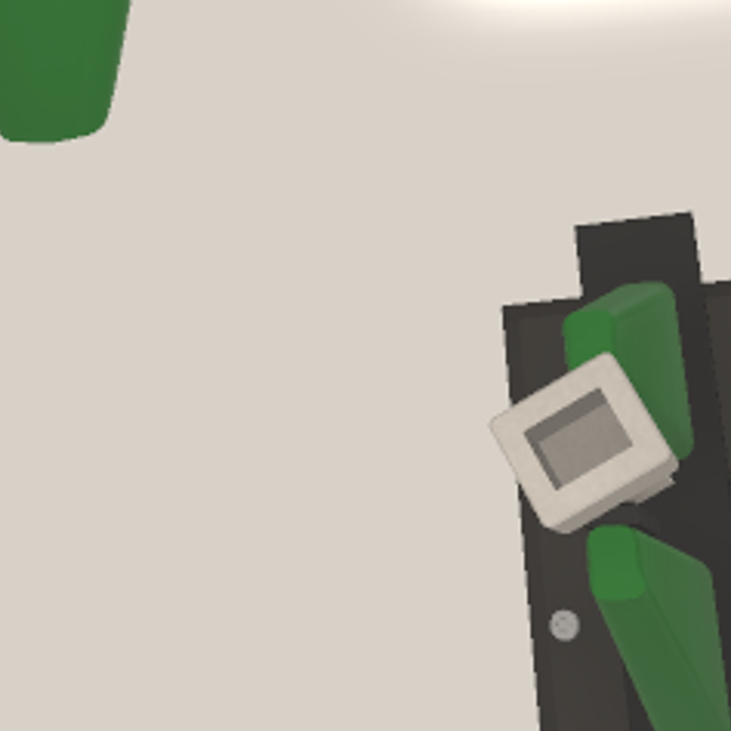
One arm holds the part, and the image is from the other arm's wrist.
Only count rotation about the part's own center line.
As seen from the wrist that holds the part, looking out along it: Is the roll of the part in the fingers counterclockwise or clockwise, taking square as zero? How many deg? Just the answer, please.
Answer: 25° clockwise
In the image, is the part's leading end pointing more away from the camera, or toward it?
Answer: Toward
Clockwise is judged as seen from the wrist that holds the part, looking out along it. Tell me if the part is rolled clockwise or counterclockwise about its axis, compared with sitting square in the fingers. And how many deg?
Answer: 25° clockwise
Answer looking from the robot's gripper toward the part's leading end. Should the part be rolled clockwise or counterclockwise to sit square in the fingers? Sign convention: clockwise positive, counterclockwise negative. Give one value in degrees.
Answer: -25
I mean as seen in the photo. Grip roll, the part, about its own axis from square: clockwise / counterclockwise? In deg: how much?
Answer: 25° counterclockwise
